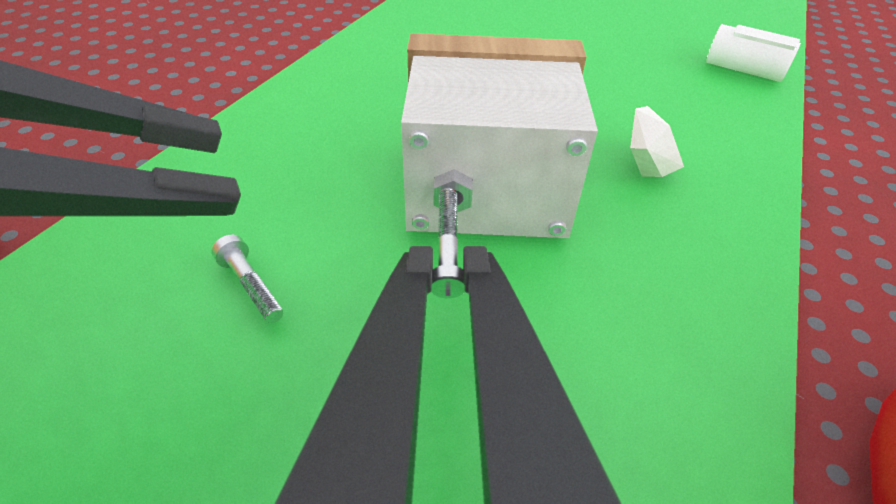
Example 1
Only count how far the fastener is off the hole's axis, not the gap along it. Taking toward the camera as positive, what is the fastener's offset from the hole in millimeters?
2.3 mm

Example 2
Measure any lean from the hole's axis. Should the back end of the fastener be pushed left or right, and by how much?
Left, 3°

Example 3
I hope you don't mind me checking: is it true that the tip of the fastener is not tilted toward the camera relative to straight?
No

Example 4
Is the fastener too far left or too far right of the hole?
left

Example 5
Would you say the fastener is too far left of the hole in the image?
Yes
